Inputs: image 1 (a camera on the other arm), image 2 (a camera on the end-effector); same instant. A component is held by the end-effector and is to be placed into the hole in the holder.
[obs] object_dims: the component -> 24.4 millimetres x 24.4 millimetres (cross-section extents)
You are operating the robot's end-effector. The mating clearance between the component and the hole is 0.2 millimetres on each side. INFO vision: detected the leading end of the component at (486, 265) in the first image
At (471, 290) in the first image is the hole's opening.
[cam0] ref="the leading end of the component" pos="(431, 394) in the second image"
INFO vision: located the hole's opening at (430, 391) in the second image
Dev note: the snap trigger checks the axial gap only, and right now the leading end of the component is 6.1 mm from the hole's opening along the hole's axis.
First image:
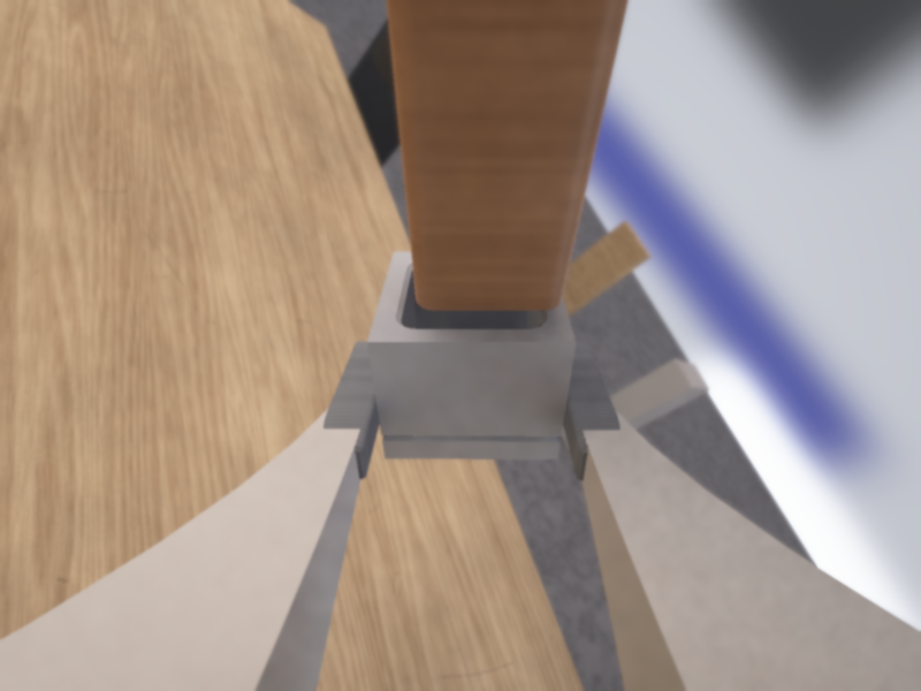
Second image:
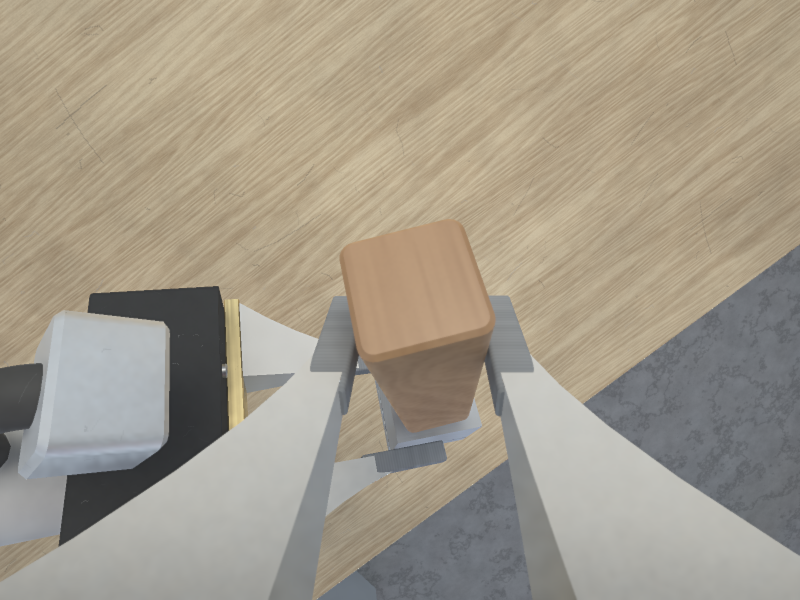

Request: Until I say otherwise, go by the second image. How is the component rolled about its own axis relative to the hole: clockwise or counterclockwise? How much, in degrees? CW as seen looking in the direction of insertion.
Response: Counterclockwise, 1°
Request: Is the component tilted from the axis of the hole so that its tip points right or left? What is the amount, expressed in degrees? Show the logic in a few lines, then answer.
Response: Tip at (431, 394)
50 mm back along its center line: (425, 356)
If it were straight, that would be at (467, 345)
The difference has a component of 41.9 px left
At about 3.53 px/mm, that's 41.9 / 3.53 = 11.9 mm
Its rear end leans asin(11.9 / 50) = 14° that way, so its tip points right
=> Right, 14°
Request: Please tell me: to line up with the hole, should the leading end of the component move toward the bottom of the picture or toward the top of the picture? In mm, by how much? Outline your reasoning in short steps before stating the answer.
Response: Tip at (431, 394), hole at (430, 391)
Gap along the axis ≈ 6.1 mm
Pushed straight in, it lands at (428, 398)
Its miss has a component of 7.6 px toward the bottom of the picture
Scale that way ≈ 2.5 px/mm
Offset = 7.6 / 2.5 = 3.0 mm
=> Up, 3.0 mm
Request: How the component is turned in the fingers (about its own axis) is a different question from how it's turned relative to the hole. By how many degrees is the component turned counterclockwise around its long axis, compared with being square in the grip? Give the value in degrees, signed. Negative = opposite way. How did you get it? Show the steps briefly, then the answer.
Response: Across its tip, its midline runs from (402, 401) to (459, 387)
Square in the fingers, that would run from (402, 394) to (460, 394)
So it's rolled about 14° counterclockwise
=> 14
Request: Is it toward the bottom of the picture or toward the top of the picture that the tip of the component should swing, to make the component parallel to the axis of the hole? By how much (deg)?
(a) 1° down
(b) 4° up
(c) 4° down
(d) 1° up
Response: c
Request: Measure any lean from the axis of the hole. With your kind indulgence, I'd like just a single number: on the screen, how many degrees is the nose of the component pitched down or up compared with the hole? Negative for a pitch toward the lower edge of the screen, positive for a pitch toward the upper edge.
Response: +4°
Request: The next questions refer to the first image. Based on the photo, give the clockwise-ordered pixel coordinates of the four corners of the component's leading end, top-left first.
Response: (427, 226), (542, 227), (556, 310), (421, 310)
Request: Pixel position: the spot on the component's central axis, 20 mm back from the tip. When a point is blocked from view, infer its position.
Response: (492, 162)
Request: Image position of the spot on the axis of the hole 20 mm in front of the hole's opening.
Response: (471, 184)
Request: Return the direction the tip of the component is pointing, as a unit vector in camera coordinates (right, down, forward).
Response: [0.00, 0.64, 0.77]
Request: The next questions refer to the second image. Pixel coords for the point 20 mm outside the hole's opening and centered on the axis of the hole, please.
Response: (441, 375)
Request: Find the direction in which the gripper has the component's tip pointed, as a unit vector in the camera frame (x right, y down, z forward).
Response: [0.09, 0.41, 0.91]
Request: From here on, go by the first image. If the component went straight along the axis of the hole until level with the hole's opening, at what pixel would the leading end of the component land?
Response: (486, 294)
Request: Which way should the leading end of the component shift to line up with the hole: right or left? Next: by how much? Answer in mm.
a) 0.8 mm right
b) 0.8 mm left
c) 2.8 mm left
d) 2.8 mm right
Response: c
